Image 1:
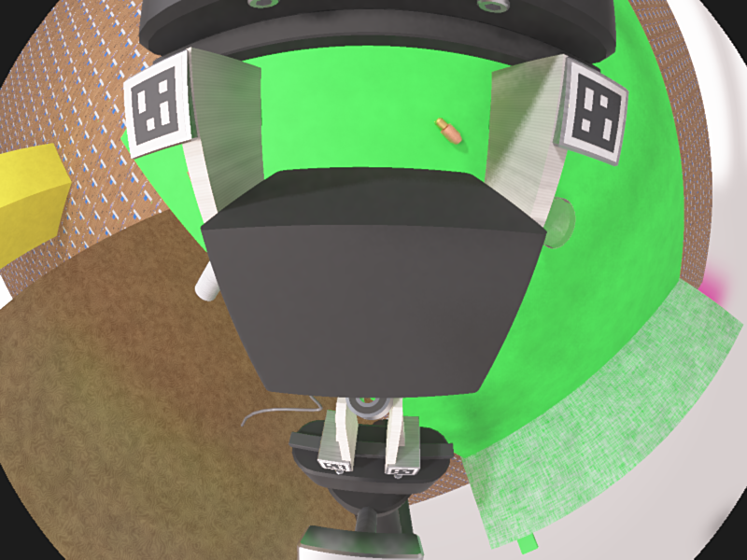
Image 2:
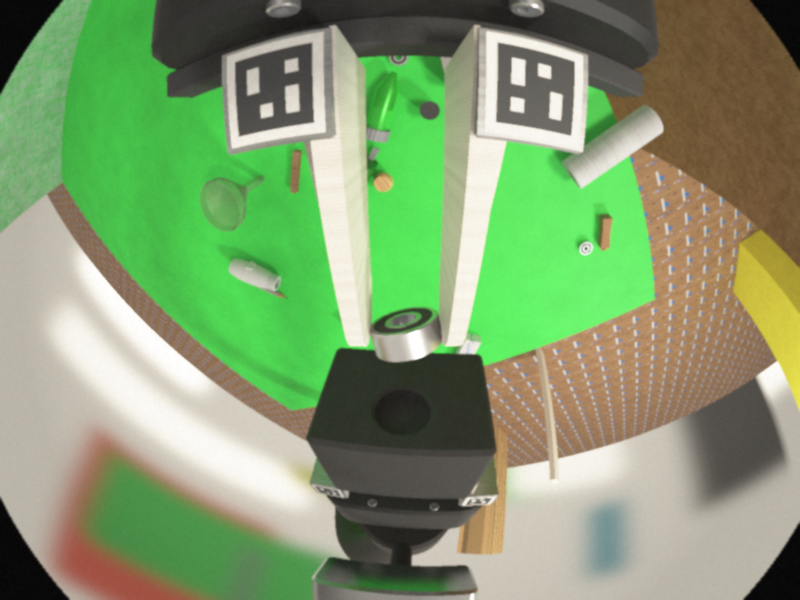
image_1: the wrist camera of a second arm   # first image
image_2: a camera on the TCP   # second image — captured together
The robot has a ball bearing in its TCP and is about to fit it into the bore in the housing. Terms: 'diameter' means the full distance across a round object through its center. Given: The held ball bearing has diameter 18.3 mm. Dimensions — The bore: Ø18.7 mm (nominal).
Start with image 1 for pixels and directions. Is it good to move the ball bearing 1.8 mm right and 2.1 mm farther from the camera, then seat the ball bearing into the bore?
Not yet. That move goes the wrong way. Swing the ball bearing's back end 14.7° left and 15.5° closer to the camera, pivoting on its leading end. Shift the ball bearing 1.8 mm right and 2.1 mm closer to the camera. Then push it straight in.
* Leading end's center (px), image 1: (367, 394)
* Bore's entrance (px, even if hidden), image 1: (372, 354)
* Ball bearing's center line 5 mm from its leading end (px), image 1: (370, 397)
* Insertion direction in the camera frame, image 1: [0.02, -0.83, -0.56]
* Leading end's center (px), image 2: (409, 343)
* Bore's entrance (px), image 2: (402, 409)
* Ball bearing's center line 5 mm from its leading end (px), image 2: (404, 326)
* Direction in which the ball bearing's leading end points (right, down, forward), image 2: [0.23, 0.93, 0.27]
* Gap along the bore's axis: 28.0 mm
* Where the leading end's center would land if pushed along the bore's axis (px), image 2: (408, 404)
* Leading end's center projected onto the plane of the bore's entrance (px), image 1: (366, 349)

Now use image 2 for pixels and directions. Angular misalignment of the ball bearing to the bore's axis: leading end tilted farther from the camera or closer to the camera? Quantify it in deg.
Closer, 16.7°
